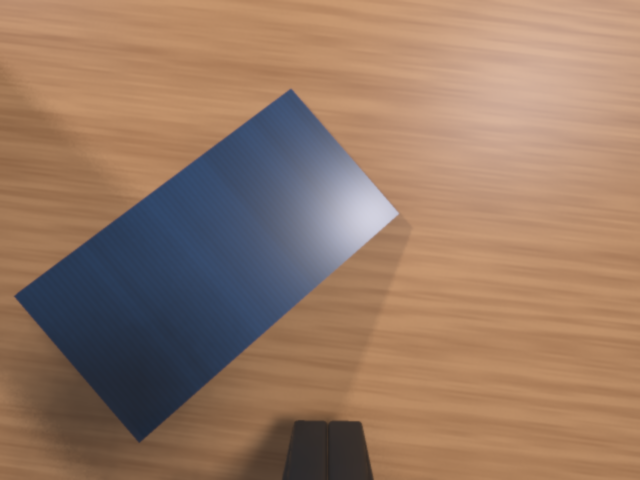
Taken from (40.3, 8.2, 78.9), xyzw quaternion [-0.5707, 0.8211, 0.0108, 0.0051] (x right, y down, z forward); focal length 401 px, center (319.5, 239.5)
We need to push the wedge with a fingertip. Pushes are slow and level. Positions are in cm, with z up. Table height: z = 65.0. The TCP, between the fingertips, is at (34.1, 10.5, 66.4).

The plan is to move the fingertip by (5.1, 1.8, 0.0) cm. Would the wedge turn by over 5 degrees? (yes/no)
no
